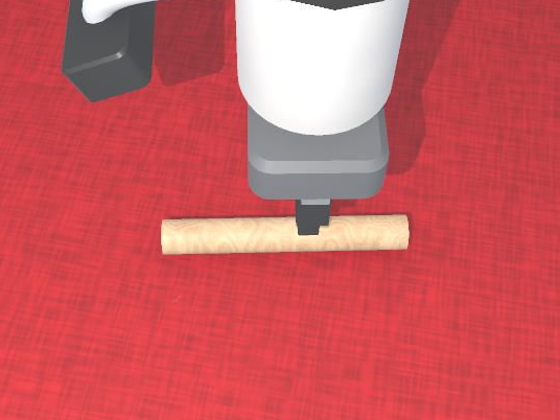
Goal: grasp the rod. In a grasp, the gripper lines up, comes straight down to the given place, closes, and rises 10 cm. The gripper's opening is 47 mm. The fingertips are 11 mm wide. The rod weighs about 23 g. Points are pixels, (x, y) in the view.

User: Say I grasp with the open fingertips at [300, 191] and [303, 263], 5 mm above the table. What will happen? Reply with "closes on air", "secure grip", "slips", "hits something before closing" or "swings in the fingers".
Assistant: secure grip
